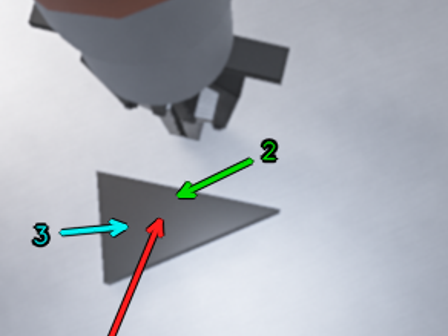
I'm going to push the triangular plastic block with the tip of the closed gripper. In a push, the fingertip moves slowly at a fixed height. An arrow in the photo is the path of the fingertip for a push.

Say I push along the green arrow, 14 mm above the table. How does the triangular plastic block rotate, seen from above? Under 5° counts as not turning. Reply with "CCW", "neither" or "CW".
neither
